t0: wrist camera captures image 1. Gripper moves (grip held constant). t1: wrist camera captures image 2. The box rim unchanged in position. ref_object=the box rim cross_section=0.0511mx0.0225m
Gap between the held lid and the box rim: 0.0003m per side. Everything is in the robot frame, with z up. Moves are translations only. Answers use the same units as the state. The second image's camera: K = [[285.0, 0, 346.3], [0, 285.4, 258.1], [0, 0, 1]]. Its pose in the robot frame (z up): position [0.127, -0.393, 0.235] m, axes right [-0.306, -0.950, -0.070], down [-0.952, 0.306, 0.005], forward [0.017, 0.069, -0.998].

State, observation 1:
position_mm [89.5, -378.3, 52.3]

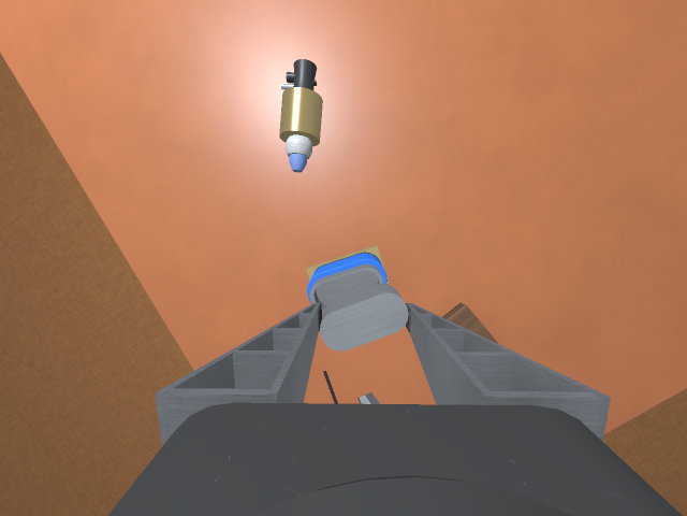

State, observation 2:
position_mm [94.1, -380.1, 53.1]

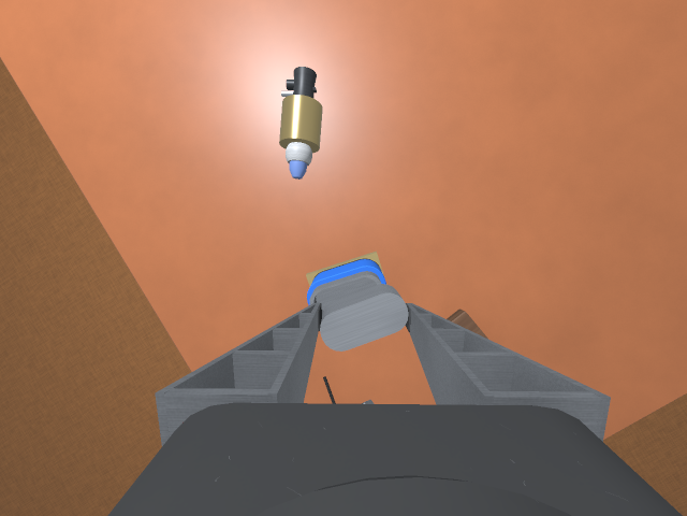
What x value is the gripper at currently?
94.1 mm
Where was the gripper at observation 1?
[89.5, -378.3, 52.3]
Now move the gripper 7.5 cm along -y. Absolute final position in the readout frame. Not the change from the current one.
[94.1, -455.1, 53.1]
